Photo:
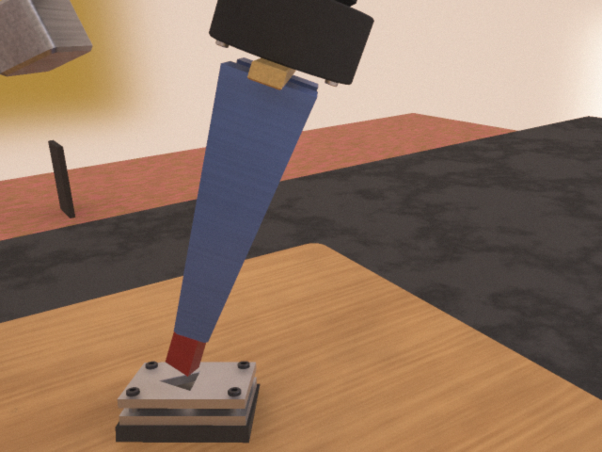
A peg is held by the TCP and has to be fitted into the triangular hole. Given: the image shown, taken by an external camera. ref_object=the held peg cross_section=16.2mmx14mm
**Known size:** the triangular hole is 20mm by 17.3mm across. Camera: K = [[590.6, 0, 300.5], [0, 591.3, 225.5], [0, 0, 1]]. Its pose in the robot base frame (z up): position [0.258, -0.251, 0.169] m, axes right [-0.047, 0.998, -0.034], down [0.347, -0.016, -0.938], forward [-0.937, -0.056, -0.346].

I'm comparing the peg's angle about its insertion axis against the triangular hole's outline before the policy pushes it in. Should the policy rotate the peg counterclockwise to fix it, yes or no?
Yes.
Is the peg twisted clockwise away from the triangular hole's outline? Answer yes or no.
Yes
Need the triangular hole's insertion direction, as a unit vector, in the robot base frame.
[0.16, 0.00, -0.99]
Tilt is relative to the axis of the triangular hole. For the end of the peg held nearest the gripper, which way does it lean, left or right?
right
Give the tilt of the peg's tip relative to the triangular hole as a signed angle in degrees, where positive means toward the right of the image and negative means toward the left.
-19.3°
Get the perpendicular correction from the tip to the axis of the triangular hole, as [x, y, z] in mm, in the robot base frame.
[-14.7, -5.0, -2.4]
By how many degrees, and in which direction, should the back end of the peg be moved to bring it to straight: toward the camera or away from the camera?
3.7°, toward the camera
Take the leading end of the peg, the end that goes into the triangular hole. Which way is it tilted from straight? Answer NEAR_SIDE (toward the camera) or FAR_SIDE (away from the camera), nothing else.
NEAR_SIDE
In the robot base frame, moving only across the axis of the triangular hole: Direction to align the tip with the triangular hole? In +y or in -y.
-y
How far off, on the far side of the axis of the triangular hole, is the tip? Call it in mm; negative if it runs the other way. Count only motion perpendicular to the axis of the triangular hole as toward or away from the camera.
-16
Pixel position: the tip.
(184, 368)
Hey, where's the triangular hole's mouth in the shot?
(183, 380)
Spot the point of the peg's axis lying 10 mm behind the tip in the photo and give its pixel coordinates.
(190, 347)
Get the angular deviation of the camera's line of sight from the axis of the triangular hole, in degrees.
65.0
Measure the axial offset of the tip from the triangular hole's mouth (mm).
13
